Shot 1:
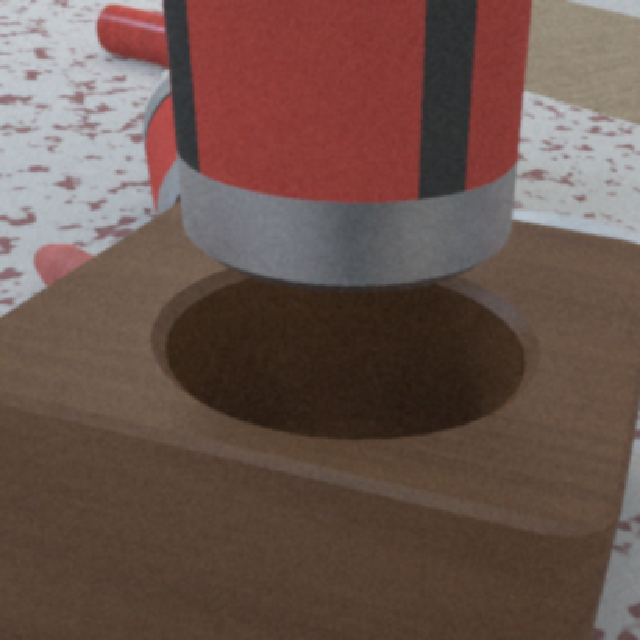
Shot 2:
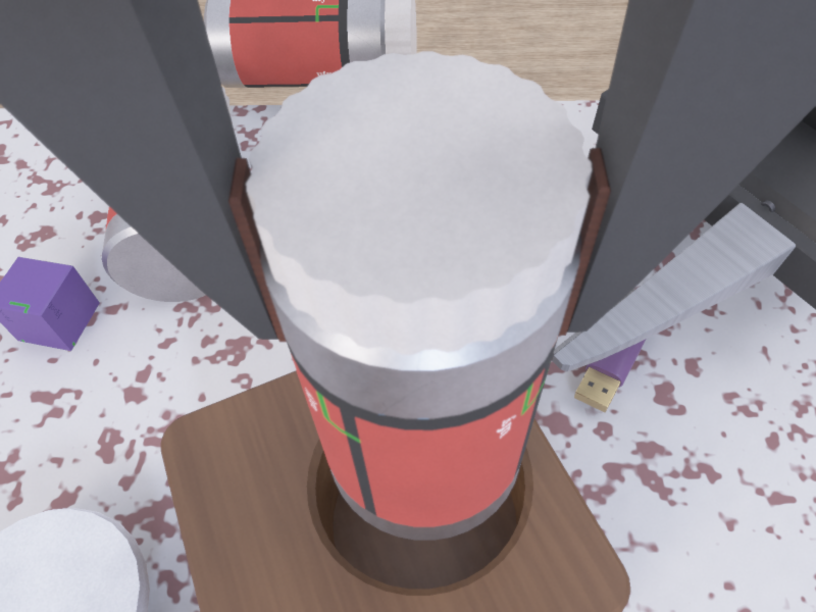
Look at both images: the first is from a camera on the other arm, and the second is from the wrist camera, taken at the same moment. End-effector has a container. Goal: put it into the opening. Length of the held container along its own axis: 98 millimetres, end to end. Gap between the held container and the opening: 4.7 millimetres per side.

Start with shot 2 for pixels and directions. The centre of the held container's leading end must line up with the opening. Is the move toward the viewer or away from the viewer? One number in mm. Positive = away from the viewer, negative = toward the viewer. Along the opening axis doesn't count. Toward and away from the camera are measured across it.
-0.7
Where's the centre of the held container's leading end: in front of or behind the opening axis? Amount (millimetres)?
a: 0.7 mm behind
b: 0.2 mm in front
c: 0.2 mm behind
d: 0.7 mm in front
a
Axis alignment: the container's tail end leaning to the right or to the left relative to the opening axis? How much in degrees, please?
1.4 degrees right
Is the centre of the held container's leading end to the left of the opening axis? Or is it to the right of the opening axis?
Right
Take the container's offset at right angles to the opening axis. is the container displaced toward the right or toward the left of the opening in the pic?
toward the right
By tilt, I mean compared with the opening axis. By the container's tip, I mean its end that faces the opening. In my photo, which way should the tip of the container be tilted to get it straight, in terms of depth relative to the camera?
Toward the camera
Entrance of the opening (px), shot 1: x=350, y=331
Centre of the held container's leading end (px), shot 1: x=350, y=229
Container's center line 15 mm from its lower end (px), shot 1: x=350, y=128
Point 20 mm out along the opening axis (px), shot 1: x=356, y=212
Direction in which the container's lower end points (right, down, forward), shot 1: [-0.06, 0.86, 0.50]
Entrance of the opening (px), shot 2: x=419, y=476
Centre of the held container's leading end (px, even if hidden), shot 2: x=424, y=445
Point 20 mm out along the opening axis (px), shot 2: x=415, y=446
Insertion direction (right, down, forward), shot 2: [0.06, 0.57, 0.82]
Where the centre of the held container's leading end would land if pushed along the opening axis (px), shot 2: x=427, y=473
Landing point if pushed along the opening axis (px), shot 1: x=345, y=337
